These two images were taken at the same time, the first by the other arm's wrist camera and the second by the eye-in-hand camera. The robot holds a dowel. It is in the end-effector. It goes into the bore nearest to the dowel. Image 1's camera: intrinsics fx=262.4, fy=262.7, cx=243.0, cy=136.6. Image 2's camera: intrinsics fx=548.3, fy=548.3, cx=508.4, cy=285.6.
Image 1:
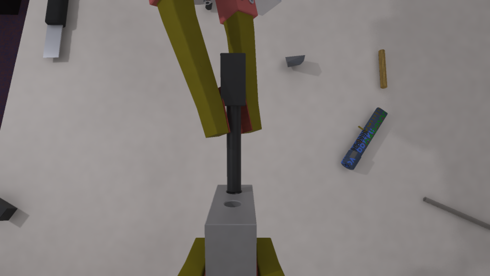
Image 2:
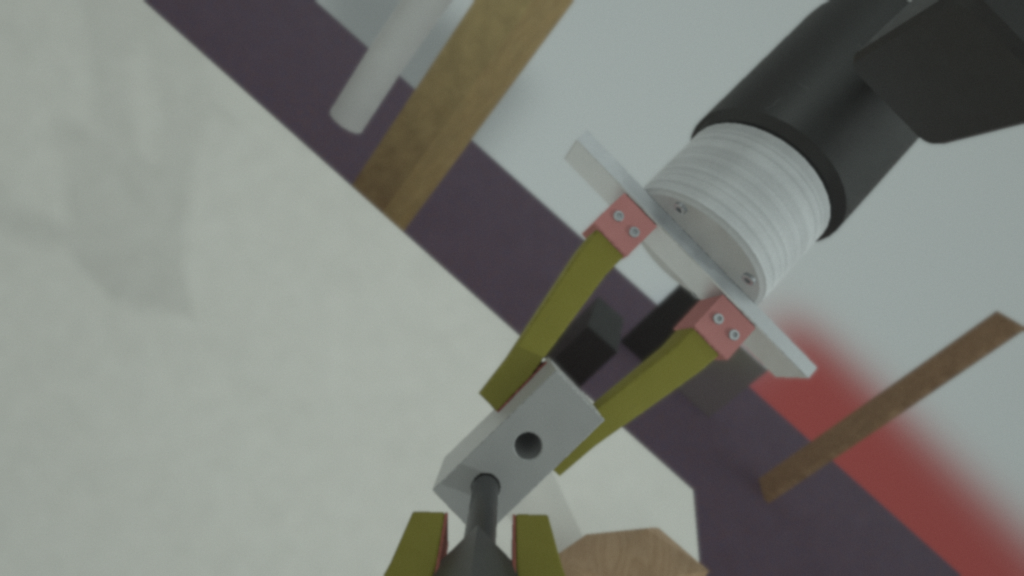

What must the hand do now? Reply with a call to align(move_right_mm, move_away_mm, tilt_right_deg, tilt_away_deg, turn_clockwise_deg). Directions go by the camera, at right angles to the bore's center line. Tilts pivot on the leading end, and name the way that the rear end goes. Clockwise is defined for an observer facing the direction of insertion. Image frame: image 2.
align(0.0, 0.0, 0, 0, 0)
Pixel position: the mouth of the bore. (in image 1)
(234, 191)
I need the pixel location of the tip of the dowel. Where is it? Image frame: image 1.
(234, 191)
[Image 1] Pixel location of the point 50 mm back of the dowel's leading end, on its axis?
(233, 100)
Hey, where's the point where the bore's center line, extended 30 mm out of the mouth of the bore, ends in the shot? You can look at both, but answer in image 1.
(233, 137)
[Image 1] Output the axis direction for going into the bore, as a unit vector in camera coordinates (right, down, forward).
[0.00, 0.99, 0.13]
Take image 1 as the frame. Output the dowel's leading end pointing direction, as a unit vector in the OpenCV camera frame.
[0.00, 0.99, 0.13]
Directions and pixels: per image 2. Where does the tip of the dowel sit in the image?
(485, 487)
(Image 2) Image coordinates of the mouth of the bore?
(485, 487)
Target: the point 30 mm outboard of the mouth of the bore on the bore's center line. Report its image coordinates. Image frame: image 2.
(480, 530)
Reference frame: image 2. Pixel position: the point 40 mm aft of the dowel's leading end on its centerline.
(478, 550)
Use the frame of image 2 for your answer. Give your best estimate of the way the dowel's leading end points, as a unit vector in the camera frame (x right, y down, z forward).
[0.00, 0.01, 1.00]
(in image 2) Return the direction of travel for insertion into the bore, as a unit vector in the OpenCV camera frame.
[0.00, 0.01, 1.00]
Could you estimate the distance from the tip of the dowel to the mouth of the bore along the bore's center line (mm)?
0 mm
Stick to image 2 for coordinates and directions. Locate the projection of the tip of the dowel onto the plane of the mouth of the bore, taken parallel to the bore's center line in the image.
(485, 487)
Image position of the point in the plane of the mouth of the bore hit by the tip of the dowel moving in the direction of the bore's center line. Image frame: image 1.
(234, 191)
